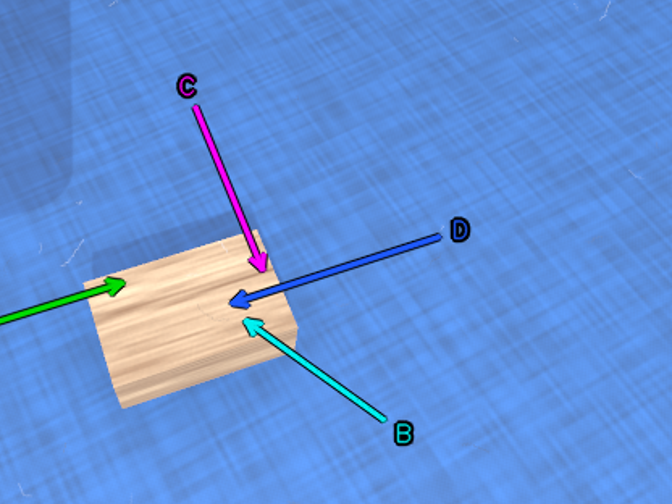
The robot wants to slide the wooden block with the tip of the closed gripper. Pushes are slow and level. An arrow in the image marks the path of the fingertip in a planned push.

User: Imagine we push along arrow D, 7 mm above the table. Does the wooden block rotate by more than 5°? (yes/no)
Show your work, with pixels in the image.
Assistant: The push goes from (438, 237) to (232, 303).
In the image, it goes mostly left.
The center of mass is at (190, 317).
The push's line passes through the center of mass.
Pushing left, through the center of mass, slides it with almost no turn.
Answer: no
